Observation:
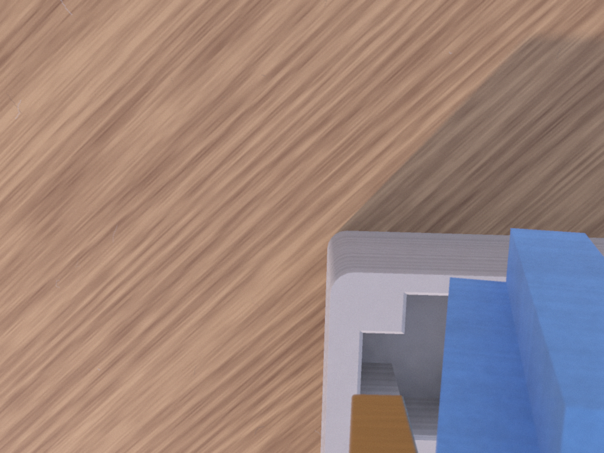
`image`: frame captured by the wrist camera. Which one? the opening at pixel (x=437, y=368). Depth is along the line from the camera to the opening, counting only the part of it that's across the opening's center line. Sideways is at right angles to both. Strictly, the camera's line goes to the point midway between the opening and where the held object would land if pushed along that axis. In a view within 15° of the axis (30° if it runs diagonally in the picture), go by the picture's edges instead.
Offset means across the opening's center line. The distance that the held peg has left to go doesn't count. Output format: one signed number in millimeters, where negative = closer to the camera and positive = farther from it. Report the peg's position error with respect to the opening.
-20

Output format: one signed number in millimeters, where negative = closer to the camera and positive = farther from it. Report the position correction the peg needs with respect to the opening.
20

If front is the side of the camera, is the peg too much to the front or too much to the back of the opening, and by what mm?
Too much to the front, 20 mm.

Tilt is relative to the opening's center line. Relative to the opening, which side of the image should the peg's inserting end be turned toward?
Left

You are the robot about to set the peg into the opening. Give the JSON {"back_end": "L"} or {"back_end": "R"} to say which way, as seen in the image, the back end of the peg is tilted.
{"back_end": "L"}

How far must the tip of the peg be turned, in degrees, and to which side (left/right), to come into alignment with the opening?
10 degrees, left

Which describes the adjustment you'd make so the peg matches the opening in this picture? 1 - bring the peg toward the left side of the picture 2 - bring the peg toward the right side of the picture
1

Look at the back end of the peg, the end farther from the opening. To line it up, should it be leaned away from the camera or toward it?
Away

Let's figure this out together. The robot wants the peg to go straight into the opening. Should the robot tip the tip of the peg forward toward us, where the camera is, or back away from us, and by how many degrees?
Forward toward us, 7 degrees.
